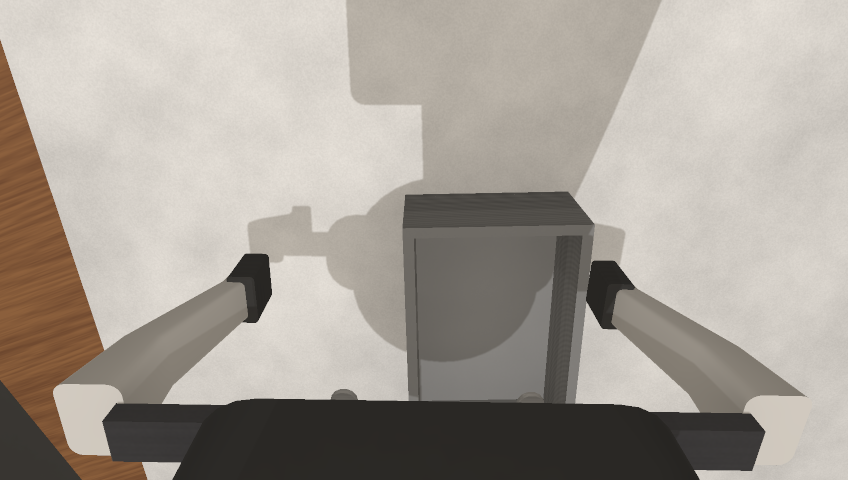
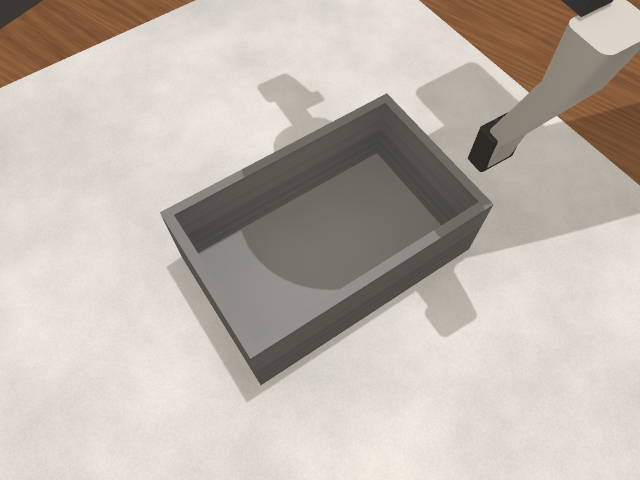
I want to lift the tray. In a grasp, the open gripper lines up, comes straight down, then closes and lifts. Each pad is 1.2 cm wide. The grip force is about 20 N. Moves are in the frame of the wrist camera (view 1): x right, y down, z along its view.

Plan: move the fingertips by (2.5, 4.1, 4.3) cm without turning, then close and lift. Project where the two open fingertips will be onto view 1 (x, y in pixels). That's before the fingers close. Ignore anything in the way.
(365, 373) and (618, 377)

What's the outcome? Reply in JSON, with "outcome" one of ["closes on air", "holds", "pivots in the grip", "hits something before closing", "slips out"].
{"outcome": "closes on air"}

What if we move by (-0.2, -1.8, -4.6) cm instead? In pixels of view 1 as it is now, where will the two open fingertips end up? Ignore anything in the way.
(205, 205) and (642, 214)

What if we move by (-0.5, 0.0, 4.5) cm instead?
(290, 267) and (540, 272)

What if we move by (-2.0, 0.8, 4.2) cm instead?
(248, 287) and (502, 292)

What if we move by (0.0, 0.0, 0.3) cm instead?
(273, 274) and (585, 280)

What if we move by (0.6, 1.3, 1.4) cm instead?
(302, 311) and (594, 317)

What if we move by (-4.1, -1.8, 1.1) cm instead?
(154, 219) and (452, 225)

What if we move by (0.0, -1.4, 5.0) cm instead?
(306, 232) and (550, 237)
